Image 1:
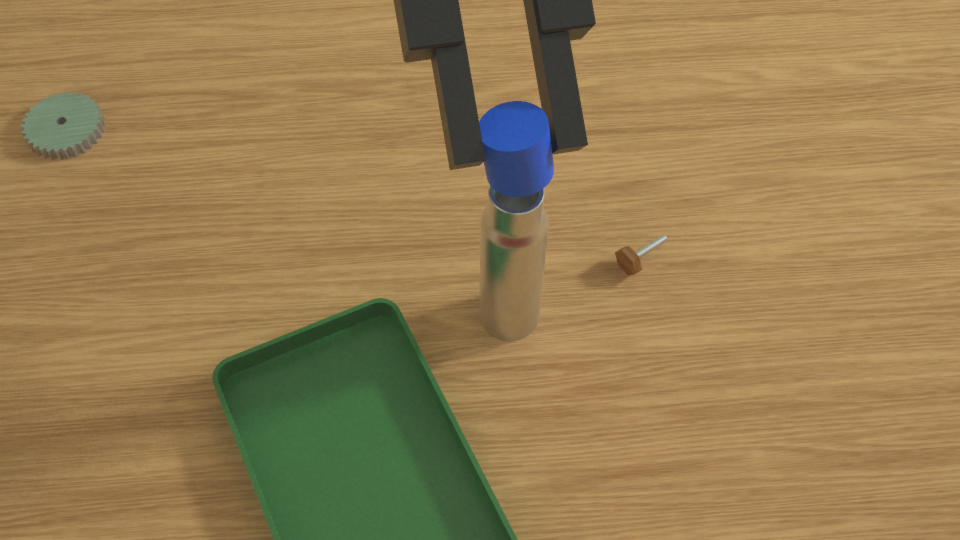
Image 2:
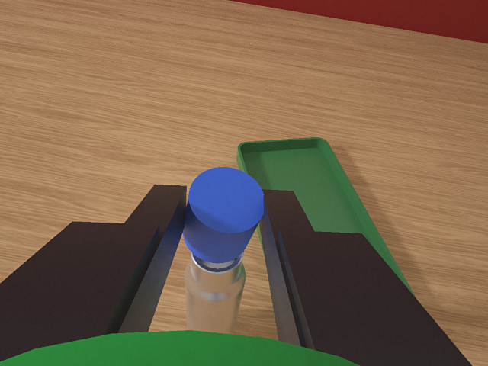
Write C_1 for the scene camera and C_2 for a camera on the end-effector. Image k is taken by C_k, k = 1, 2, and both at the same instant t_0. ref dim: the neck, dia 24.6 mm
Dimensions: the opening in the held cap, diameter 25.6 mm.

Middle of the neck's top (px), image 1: (516, 191)
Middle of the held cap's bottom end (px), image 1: (520, 172)
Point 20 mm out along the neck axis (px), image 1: (518, 162)
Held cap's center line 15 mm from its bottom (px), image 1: (516, 147)
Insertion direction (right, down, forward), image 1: [0.00, 0.54, 0.84]
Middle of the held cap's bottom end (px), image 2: (216, 231)
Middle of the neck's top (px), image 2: (217, 249)
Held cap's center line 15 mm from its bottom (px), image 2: (222, 214)
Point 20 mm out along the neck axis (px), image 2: (219, 223)
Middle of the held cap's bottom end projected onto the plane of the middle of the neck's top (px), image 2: (215, 248)
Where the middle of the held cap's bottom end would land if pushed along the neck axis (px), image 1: (519, 190)
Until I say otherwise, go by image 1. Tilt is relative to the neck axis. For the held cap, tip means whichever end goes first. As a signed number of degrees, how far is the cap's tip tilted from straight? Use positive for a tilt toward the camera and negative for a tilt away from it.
+5°
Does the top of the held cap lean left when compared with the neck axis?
Yes
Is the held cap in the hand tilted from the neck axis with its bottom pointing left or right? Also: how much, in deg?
Right, 9 degrees
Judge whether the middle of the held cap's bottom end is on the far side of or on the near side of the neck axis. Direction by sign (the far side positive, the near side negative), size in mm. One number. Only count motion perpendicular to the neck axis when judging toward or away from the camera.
0.2
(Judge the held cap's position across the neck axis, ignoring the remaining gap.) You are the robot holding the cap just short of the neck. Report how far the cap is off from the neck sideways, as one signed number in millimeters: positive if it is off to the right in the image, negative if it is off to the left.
+1.1 mm
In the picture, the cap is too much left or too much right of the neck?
Too much right
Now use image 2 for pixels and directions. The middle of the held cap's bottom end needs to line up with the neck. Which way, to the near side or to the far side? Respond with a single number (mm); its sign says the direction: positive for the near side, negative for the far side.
0.1
